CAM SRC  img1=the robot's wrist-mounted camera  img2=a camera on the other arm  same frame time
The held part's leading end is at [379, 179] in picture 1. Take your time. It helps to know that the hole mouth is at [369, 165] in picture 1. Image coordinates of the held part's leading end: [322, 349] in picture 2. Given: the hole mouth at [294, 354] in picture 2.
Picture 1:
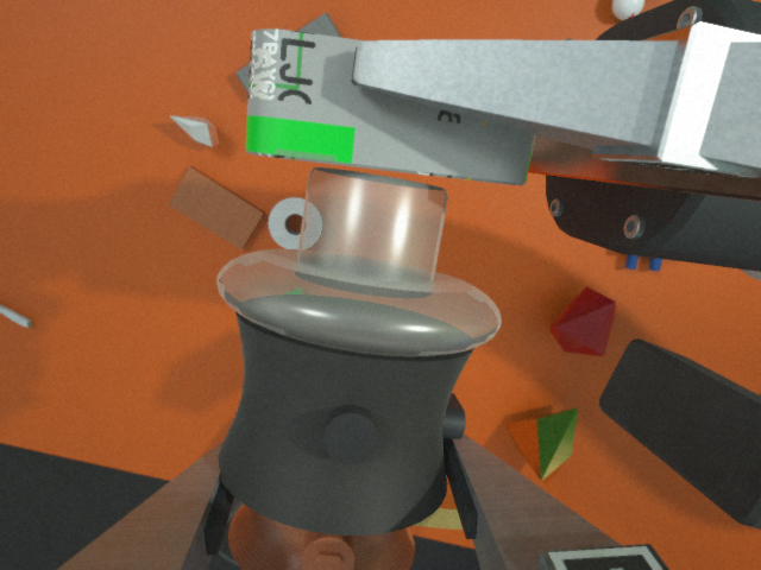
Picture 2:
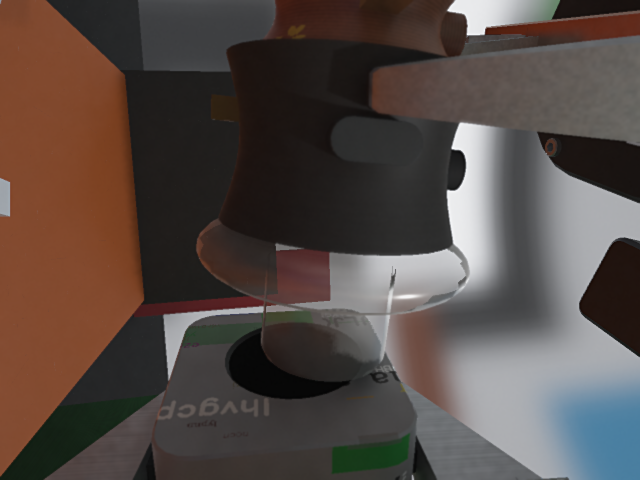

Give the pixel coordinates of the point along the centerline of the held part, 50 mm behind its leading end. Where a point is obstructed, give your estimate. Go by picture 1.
[343, 411]
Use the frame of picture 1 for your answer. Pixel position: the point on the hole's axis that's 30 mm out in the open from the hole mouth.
[355, 299]
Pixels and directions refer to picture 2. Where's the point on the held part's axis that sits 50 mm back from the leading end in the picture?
[345, 129]
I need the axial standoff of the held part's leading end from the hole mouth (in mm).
2.3 mm
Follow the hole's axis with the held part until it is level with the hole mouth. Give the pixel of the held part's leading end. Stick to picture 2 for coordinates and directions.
[322, 357]
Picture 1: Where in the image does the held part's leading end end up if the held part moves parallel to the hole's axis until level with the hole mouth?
[381, 167]
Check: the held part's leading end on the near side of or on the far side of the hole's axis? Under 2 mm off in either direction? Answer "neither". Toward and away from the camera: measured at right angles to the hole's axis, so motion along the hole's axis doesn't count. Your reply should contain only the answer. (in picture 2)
neither
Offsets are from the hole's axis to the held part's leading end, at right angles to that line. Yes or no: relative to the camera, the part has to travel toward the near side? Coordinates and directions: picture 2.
No
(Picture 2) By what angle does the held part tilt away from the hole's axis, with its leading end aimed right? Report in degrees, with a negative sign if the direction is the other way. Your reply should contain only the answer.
-5
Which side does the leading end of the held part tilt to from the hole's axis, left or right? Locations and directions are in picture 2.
Left
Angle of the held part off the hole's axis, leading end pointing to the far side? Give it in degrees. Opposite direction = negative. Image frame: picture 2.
-4
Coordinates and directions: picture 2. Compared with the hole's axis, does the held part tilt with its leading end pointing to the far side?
No
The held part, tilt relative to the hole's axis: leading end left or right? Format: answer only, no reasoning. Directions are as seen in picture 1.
Right
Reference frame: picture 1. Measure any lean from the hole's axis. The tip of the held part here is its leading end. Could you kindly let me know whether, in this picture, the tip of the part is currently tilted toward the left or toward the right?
The tip is tilted toward the right.
